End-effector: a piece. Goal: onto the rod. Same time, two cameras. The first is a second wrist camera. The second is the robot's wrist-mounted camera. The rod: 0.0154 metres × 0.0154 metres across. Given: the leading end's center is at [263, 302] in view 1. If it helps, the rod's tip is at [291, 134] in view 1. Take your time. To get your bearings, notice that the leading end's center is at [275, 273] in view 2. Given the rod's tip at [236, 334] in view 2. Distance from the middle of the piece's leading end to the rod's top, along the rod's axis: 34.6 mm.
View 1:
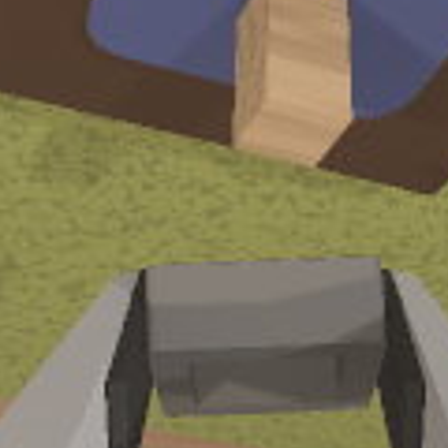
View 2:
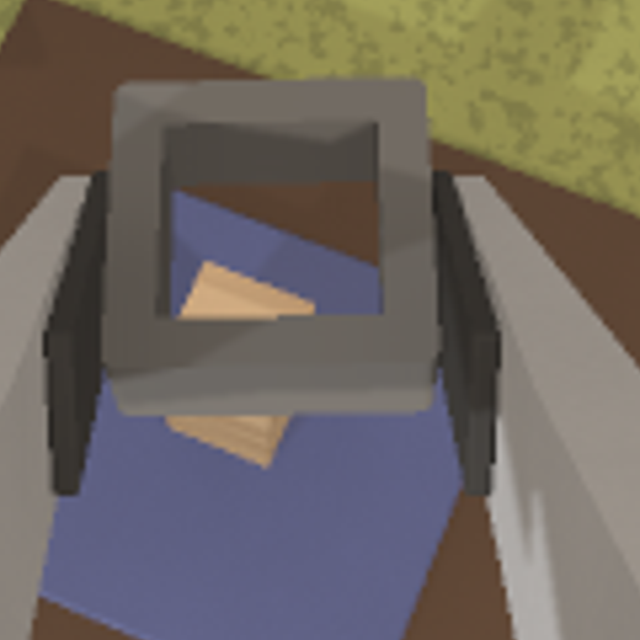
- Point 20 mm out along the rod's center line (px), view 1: [291, 235]
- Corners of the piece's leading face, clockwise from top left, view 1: [144, 264], [381, 254], [363, 333], [162, 342]
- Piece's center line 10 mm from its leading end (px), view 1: [266, 364]
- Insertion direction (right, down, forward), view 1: [0.01, -0.85, 0.52]
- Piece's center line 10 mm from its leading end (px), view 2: [270, 229]
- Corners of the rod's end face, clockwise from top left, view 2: [205, 260], [315, 304], [269, 411], [157, 365]
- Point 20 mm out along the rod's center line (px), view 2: [235, 280]
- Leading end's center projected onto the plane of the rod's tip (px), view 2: [272, 370]
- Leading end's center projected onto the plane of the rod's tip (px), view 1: [265, 117]
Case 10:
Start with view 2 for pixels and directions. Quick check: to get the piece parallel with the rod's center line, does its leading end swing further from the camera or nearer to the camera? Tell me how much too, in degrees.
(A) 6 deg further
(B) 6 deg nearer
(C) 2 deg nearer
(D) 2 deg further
A
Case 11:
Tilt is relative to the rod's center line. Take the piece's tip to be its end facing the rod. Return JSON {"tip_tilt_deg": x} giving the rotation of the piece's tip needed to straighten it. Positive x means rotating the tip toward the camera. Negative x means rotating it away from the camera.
{"tip_tilt_deg": -6}
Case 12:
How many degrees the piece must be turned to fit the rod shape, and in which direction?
22° clockwise
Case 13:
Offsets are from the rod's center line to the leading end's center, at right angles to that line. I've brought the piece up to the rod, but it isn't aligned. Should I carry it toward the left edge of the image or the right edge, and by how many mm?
The left edge, 4.4 mm
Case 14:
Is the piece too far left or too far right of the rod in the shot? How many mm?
Right, 4.4 mm
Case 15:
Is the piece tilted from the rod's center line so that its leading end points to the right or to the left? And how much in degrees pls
Right, 3 deg
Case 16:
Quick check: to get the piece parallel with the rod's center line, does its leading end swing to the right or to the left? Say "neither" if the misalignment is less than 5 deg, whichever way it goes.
neither
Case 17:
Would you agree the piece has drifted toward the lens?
Yes
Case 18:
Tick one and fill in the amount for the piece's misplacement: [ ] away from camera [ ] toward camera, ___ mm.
Toward camera, 4.7 mm
